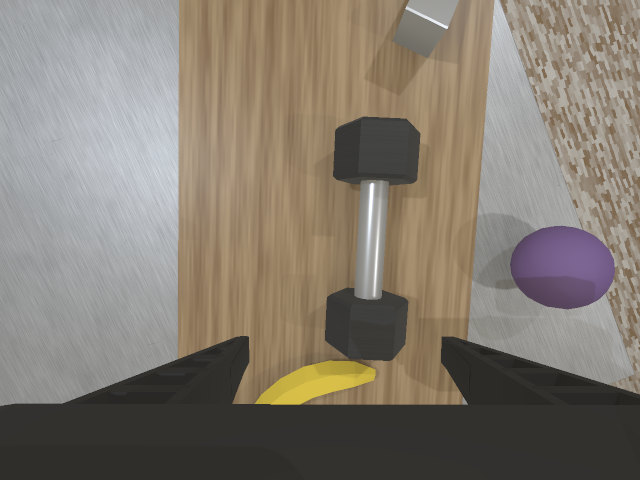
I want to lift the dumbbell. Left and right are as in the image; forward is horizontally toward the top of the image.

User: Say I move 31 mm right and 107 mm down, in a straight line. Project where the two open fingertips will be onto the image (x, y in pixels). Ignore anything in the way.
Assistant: (320, 290) and (429, 290)

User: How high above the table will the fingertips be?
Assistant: 60 mm

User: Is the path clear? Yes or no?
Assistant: Yes
